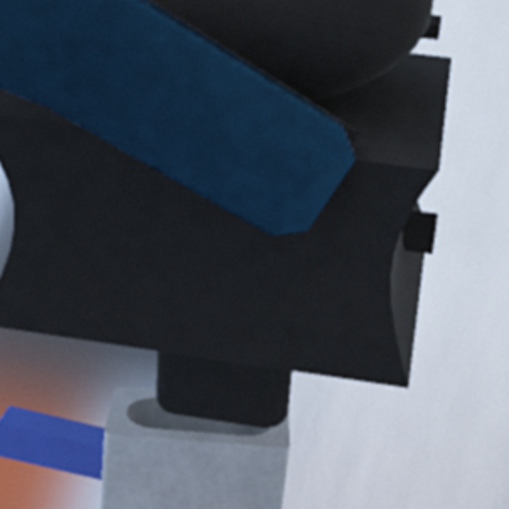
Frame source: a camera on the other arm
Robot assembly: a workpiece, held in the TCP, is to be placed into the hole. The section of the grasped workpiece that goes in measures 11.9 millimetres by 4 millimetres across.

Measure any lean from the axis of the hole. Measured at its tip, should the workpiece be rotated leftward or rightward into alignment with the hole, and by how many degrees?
Leftward, 2°
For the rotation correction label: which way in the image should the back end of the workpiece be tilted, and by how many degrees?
Right, 2°
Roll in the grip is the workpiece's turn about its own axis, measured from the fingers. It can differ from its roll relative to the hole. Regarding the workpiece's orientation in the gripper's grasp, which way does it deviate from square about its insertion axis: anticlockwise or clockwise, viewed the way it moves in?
Clockwise
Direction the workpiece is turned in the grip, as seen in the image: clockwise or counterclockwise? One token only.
clockwise
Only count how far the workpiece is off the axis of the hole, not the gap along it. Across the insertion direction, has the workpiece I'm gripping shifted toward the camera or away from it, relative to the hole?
It has shifted toward the camera.
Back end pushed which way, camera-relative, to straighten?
Away from the camera.
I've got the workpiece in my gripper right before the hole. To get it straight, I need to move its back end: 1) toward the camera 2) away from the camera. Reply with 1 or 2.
2
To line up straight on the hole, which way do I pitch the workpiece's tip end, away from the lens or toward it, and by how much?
Toward the lens, 4°
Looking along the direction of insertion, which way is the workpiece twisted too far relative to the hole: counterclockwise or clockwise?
clockwise
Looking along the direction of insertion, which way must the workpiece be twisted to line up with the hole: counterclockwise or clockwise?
counterclockwise
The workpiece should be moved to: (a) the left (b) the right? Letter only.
a
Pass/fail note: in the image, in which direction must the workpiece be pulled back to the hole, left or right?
Left
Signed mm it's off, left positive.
-2 mm
